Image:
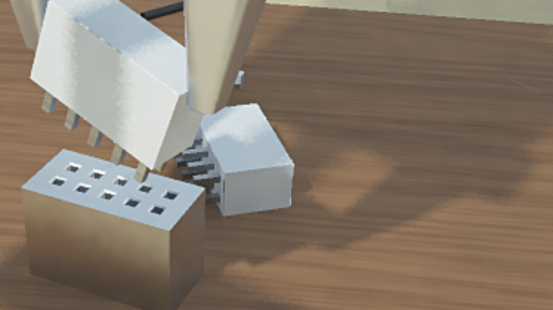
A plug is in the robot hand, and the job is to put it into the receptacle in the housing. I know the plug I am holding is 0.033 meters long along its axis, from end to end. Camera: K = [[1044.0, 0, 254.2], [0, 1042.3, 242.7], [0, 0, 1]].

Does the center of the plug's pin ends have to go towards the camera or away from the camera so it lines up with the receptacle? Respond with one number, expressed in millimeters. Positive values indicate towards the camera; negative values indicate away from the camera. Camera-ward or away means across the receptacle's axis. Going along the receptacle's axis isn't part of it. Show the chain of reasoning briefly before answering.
Bottom at [103, 138], receptacle at [113, 187]
Gap along the axis ≈ 25.7 mm
Pushed straight in, it lands at [107, 218]
Its miss has a component of 30.2 px towards the camera
Scale that way ≈ 2.02 px/mm
Offset = 30.2 / 2.02 = 15.0 mm
So: -15.0
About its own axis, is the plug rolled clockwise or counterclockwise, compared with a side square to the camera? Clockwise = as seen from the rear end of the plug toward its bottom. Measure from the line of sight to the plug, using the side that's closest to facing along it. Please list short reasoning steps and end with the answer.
Across its bottom, its midline runs from [54, 101] to [153, 176]
Square to the camera, that would run from [39, 117] to [166, 158]
So it's rolled about 30° clockwise
So: clockwise
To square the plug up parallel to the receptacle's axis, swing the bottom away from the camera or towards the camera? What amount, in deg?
towards, 9°
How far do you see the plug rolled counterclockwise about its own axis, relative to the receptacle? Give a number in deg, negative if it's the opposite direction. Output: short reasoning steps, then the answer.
Across its bottom, its midline runs from [54, 101] to [153, 176]
Matched to the receptacle, that would run from [47, 106] to [159, 170]
So it's rolled about 11° clockwise
So: -11
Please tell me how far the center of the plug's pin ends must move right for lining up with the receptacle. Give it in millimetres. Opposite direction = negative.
2.2
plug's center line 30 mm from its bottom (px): [132, 45]
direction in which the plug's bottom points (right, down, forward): [-0.33, 0.69, 0.65]
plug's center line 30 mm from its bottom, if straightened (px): [97, 33]
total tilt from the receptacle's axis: 18°
